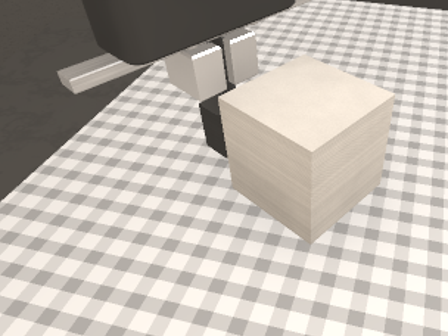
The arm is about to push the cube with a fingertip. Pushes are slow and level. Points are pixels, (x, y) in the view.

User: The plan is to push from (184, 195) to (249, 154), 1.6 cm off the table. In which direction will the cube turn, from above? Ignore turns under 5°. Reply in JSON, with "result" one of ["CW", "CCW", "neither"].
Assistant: {"result": "CW"}
